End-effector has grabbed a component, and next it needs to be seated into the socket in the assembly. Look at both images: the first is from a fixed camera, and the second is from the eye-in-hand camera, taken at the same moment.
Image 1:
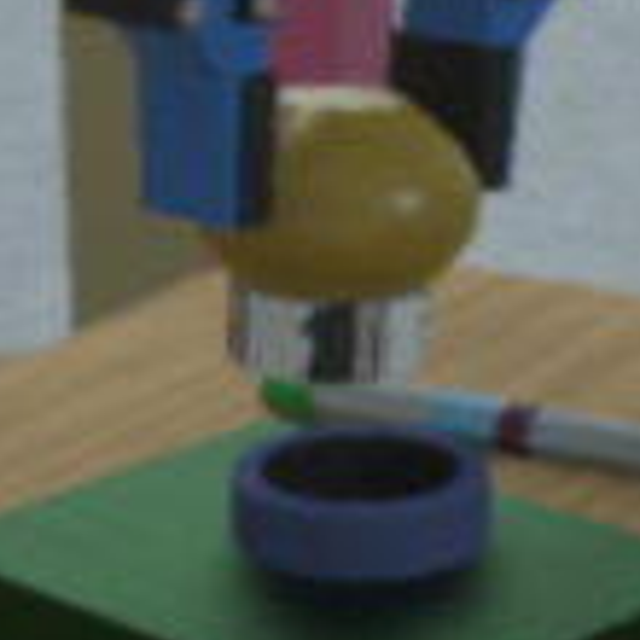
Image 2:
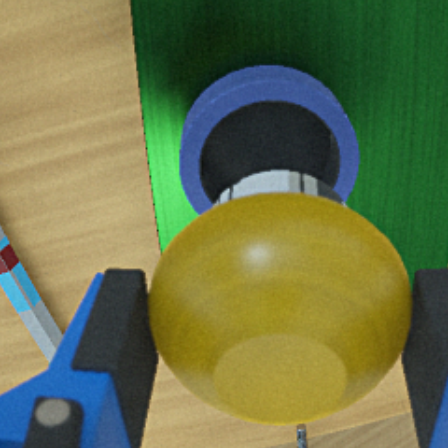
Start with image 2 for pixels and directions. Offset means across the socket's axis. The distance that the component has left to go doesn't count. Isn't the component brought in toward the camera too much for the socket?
No

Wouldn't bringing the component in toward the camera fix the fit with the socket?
Yes

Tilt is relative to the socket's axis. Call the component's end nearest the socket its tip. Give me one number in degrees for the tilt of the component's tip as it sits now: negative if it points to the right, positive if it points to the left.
-6.4°

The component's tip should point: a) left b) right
a

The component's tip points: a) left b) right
b
